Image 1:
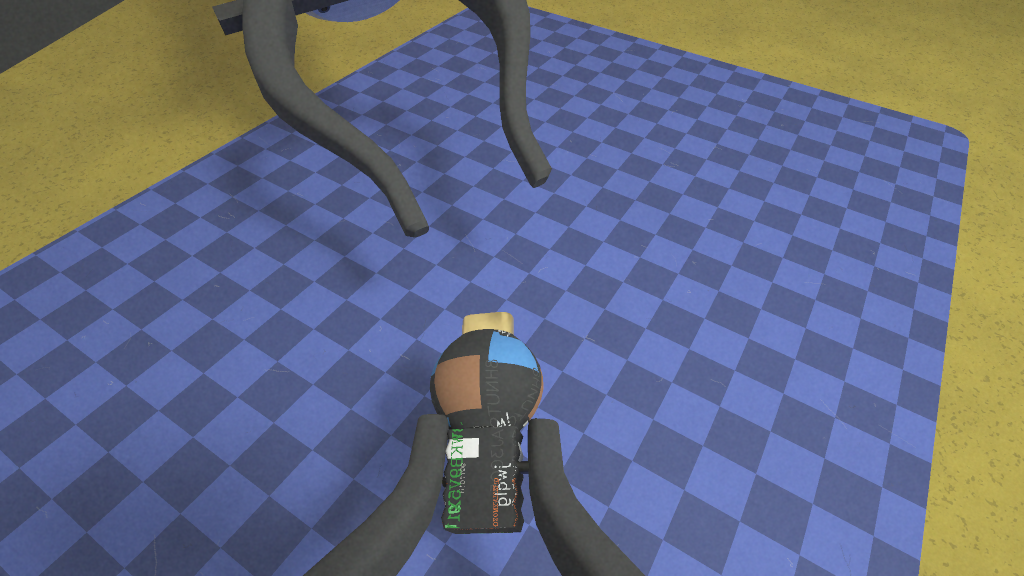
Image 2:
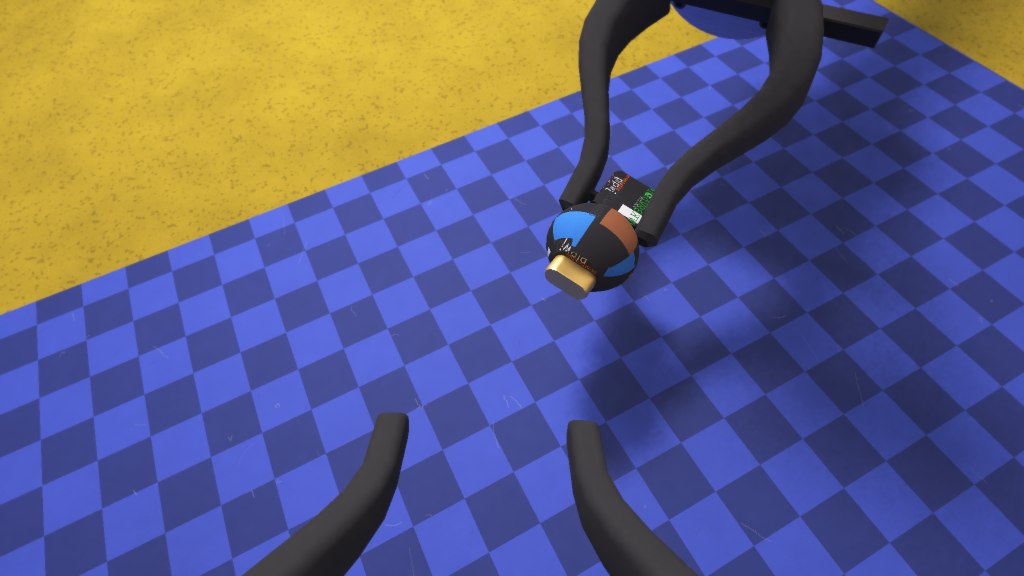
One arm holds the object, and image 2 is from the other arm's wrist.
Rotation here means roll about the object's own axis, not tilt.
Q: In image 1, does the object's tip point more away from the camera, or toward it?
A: Away

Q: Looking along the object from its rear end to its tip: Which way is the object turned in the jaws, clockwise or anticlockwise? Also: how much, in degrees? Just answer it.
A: 14° anticlockwise

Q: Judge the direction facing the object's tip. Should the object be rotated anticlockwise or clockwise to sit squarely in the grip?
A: Anticlockwise

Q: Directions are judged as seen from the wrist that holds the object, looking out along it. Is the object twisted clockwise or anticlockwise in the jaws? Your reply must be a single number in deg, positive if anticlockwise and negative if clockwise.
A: +14
